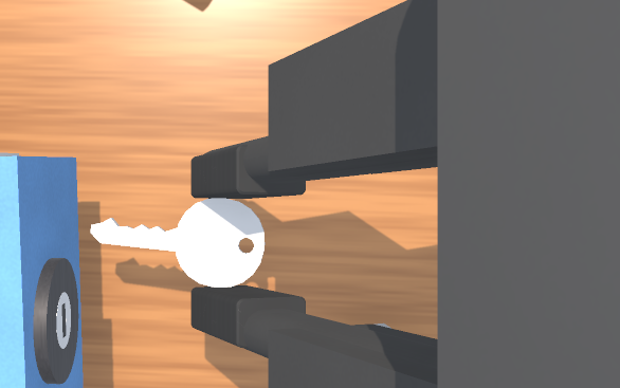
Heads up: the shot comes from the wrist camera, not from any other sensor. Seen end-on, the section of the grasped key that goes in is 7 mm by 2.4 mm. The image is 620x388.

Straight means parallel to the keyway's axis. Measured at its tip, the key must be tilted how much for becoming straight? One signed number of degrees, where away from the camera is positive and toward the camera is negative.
-3°
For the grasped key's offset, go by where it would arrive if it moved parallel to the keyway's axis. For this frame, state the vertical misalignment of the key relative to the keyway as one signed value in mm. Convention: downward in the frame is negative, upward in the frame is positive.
+22.6 mm
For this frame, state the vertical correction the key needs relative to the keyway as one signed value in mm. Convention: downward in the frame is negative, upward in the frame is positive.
-22.6 mm
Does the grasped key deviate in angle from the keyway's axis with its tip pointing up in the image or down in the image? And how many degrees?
up, 7°
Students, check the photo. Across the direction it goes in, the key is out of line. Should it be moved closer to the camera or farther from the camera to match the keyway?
Closer
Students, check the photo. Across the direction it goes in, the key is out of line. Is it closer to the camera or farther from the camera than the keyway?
Farther
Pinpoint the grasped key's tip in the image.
[91, 228]
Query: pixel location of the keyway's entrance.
[63, 320]
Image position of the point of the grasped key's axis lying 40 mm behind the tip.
[241, 244]
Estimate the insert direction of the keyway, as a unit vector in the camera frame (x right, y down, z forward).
[-1.00, 0.01, 0.08]
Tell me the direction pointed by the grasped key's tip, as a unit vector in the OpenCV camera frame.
[-0.98, -0.10, 0.14]
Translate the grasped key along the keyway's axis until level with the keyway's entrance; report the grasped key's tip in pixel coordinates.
[86, 228]
